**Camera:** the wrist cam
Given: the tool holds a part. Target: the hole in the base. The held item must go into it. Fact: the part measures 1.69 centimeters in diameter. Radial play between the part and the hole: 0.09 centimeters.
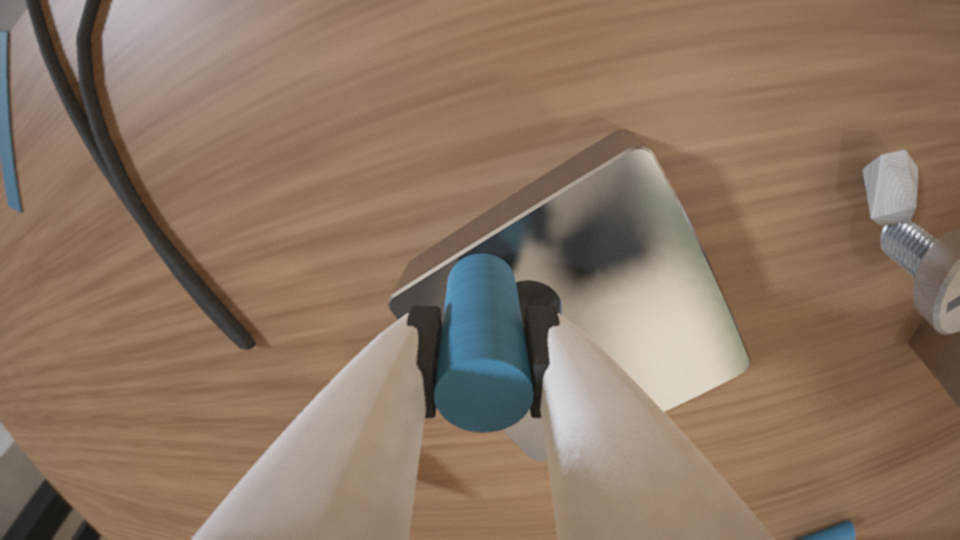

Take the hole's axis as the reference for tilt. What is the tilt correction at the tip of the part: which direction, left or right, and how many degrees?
Right, 7°

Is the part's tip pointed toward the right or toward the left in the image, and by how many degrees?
Toward the left, 7°

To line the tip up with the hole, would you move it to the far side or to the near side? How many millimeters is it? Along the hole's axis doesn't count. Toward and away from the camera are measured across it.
10.1 mm to the far side

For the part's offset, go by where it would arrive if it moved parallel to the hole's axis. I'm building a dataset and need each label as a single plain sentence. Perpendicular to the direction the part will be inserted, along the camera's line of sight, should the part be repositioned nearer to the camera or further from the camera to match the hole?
It should be repositioned further from the camera.

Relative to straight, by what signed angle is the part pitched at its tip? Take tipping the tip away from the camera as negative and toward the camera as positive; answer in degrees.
-3°

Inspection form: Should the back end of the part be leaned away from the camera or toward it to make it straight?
The back end should be leaned 3° away from the camera.

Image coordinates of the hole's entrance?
(528, 309)

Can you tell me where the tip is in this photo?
(481, 284)

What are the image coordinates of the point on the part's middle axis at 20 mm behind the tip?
(482, 328)

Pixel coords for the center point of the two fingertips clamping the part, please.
(483, 330)

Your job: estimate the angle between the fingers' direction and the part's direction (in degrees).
1

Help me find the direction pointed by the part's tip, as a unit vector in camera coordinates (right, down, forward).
[-0.01, -0.44, 0.90]

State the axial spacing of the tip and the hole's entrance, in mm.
6.8

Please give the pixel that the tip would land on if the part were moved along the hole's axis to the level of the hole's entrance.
(484, 271)

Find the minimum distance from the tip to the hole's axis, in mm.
16.3
